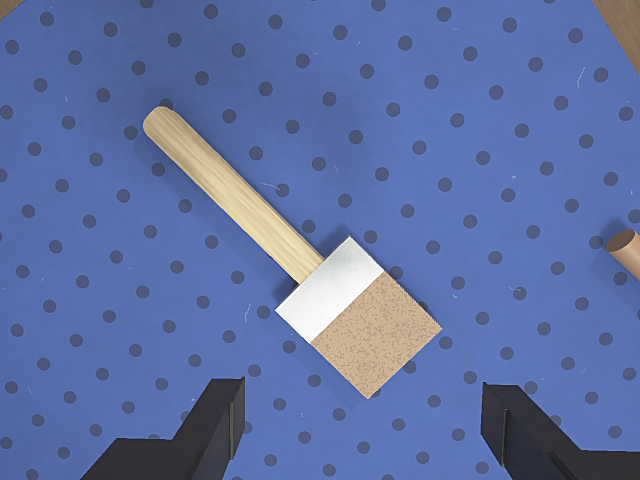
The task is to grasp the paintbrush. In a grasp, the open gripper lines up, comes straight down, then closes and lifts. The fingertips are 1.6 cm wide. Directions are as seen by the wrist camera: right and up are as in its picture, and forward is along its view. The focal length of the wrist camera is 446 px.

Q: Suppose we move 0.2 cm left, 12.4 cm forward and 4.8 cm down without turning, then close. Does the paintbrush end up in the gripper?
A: No.

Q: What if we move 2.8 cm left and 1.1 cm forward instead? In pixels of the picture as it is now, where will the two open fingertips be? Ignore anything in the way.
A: (163, 389) and (379, 394)

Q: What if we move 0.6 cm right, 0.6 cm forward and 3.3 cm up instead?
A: (268, 287) and (494, 291)
